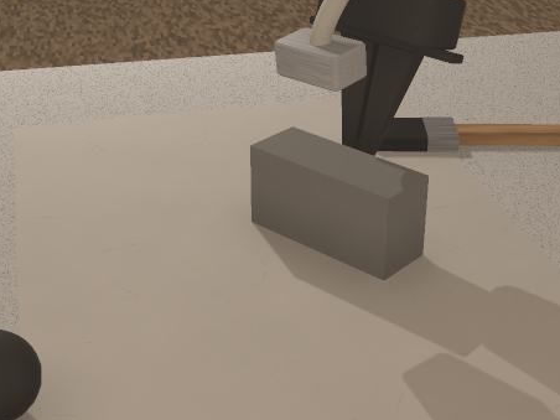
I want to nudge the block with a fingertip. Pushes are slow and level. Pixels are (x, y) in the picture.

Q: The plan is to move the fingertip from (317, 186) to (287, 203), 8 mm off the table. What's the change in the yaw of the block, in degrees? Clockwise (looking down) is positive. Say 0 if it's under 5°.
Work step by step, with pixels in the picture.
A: In the picture, it goes mostly left.
The center of mass is at (335, 199). Projected to the push's height, it's at (335, 228).
The push's line passes above the center of mass.
Pushing left, above the center of mass, turns it counterclockwise.
Answer: -14
